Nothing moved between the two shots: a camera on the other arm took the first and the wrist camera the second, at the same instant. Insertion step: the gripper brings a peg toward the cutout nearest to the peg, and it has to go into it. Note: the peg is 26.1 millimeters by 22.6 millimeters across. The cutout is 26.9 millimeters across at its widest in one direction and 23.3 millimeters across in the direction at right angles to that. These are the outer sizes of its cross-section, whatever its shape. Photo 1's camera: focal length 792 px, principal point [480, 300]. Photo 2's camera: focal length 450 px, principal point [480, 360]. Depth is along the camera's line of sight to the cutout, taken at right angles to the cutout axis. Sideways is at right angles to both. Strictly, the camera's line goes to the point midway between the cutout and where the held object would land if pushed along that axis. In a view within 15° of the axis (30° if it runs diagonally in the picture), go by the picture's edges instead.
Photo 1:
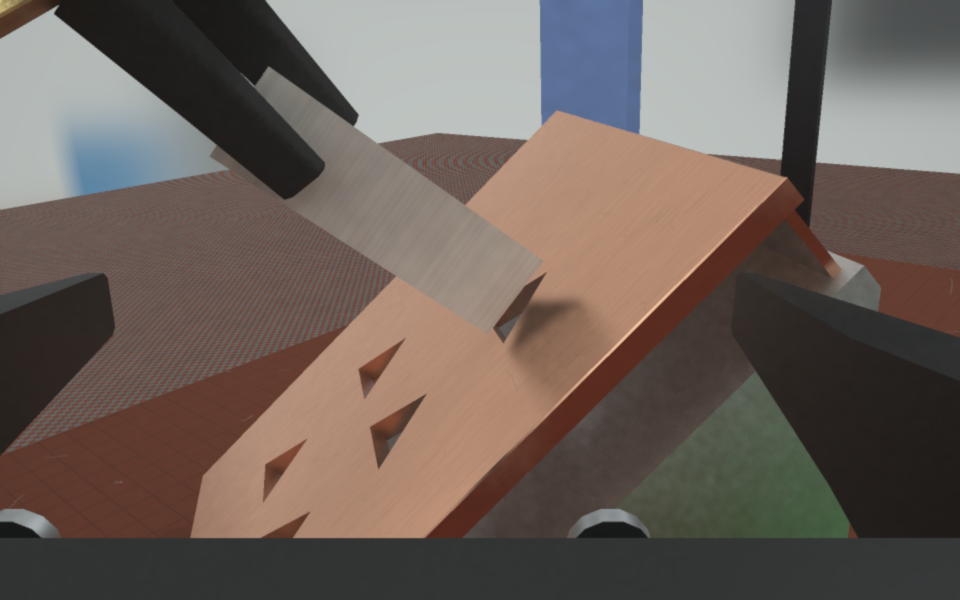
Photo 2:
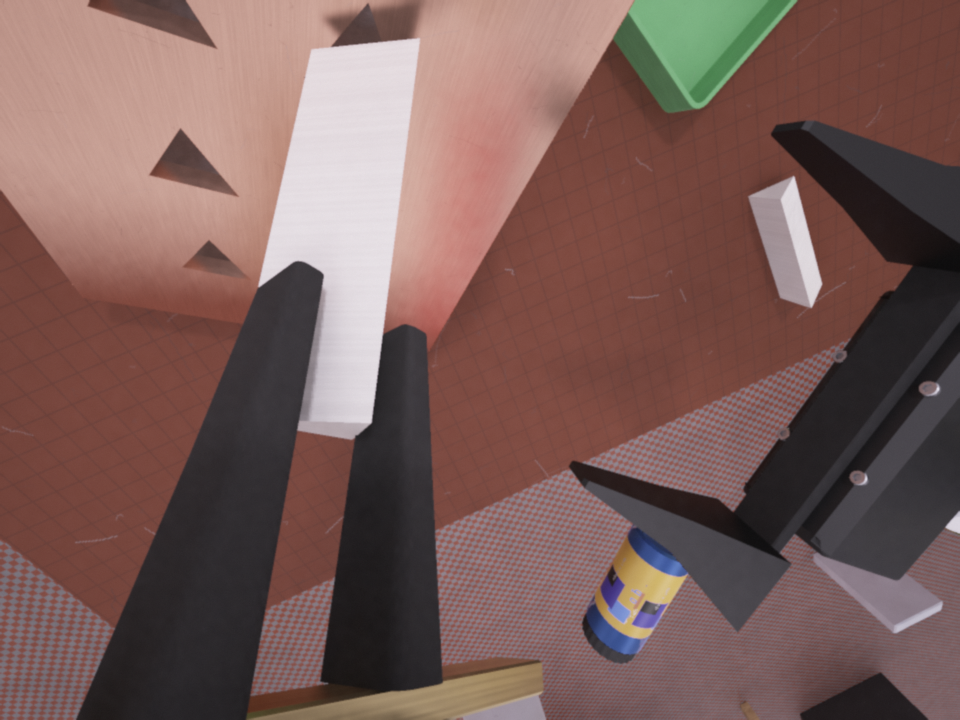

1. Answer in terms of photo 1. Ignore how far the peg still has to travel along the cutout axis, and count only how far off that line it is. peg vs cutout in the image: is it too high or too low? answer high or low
high
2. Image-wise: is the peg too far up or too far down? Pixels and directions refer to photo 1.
Too far up
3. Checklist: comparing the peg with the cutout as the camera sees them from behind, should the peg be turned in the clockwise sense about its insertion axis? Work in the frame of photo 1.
No
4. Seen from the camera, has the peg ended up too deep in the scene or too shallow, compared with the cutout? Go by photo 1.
Too shallow
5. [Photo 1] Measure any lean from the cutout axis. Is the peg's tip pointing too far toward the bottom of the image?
No
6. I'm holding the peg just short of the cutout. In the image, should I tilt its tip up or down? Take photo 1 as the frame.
Down
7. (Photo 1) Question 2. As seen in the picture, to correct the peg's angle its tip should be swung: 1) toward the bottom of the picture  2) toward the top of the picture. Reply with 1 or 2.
1
